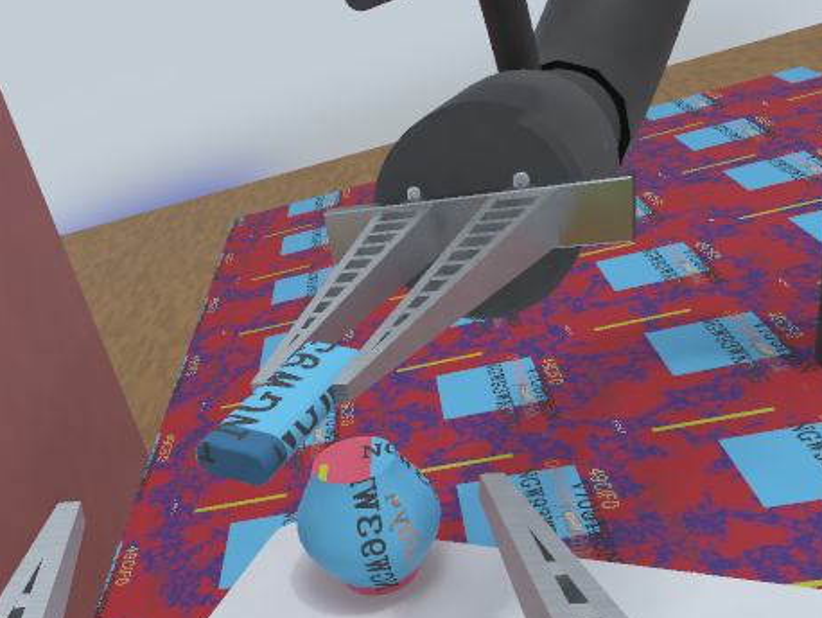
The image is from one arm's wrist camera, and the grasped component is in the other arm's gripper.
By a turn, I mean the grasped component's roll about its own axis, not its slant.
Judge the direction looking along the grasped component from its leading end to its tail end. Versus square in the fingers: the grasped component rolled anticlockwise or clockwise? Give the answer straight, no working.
clockwise
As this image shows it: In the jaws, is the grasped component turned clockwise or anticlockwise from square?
clockwise
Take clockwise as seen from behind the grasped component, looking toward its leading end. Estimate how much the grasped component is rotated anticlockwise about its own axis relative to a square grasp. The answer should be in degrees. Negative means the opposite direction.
11
